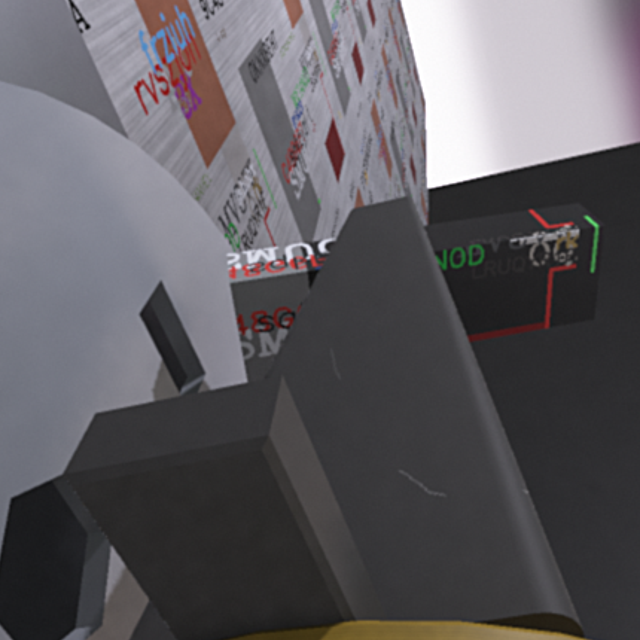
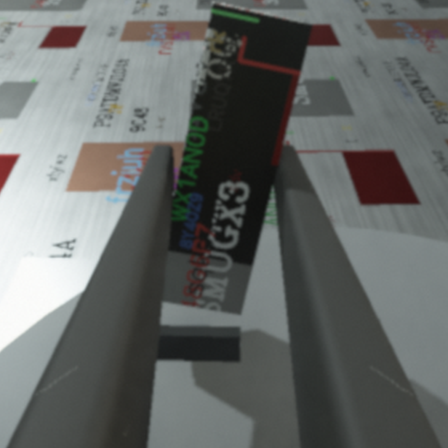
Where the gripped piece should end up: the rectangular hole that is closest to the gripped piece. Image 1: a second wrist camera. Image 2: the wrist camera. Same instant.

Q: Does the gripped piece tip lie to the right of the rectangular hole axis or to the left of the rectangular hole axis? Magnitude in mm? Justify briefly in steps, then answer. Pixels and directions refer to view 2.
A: Tip at (197, 296), rectangular hole at (197, 343)
Gap along the axis ≈ 11.4 mm
Pushed straight in, it lands at (198, 325)
Its miss has a component of 2.3 px to the right
Scale that way ≈ 3.64 px/mm
Offset = 2.3 / 3.64 = 0.6 mm
Answer: Right, 0.6 mm
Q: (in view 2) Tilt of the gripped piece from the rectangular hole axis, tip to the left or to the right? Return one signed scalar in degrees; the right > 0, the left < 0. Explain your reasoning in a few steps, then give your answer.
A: Tip at (197, 296)
50 mm back along its center line: (237, 118)
If it were straight, that would be at (192, 135)
The difference has a component of 47.9 px to the right
At about 4.25 px/mm, that's 47.9 / 4.25 = 11.3 mm
Its rear end leans asin(11.3 / 50) = 13° that way, so its tip points to the left
Answer: -13
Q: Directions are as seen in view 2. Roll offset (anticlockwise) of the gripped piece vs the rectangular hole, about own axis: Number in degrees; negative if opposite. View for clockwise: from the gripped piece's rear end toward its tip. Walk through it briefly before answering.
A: Across its tip, its midline runs from (155, 289) to (239, 303)
Matched to the rectangular hole, that would run from (155, 288) to (239, 304)
So it's rolled about 1° anticlockwise
Answer: +1
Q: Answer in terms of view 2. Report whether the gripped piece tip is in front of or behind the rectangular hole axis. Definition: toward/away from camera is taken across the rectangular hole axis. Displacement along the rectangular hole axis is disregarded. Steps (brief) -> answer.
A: View 2: tip at (197, 296), rectangular hole at (197, 343)
View 1: tip at (237, 318), rectangular hole at (175, 346)
Let g be the gap along the axis, d the offset away from view 2's camera, and s the offset to the right in view 2
s ≈ 0.6 mm
In view 2 it looks 11.9 mm out along the axis: 0.65 g + 0.76 d = 11.9
In view 1 it looks 12.5 mm out along the axis: 0.89 g + 0.37 d + 0.27 s = 12.5
Solving: g = 11.4 mm, d = 5.9 mm
Answer: Behind
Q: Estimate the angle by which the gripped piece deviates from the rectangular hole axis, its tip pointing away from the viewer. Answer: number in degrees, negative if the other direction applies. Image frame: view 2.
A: -15
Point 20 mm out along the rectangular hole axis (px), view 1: (272, 327)
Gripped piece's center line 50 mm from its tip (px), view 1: (475, 279)
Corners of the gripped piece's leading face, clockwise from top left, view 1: (227, 254), (244, 349), (247, 382), (229, 282)
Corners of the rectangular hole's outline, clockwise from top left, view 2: (156, 324), (240, 326), (240, 362), (151, 360)
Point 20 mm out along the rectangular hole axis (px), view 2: (195, 289)
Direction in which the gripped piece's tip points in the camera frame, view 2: [-0.21, 0.94, 0.27]
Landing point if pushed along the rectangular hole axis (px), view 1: (184, 329)
